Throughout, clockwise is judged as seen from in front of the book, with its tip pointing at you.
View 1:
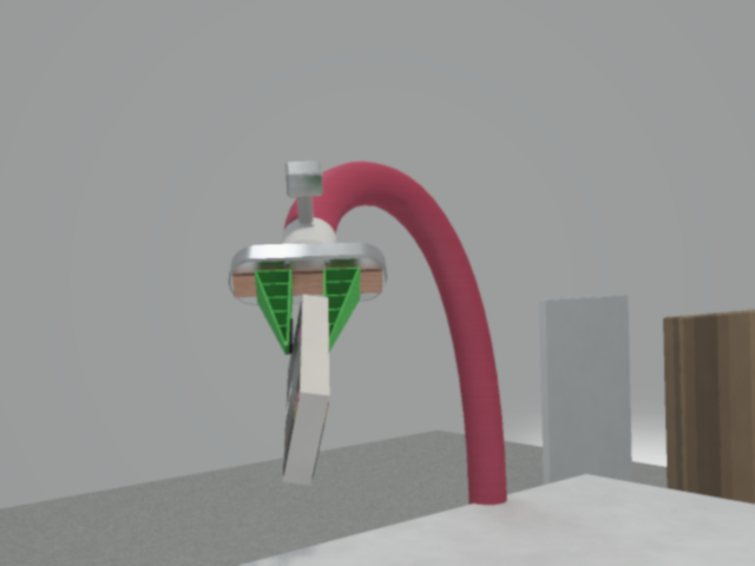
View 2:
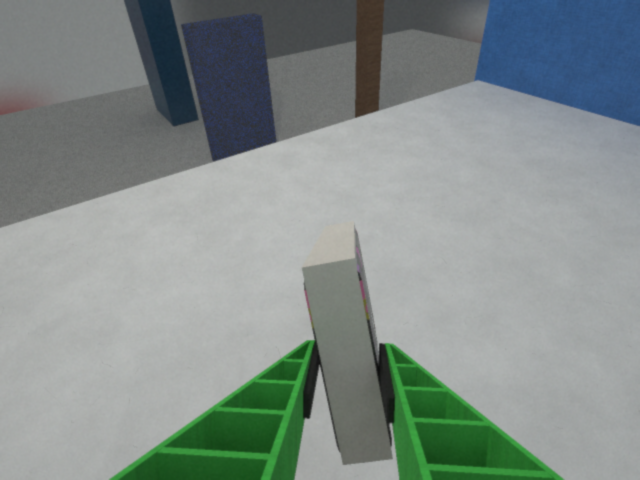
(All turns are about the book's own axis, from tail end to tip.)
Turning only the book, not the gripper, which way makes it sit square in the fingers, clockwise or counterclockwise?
Counterclockwise
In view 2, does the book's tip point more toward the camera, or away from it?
Away
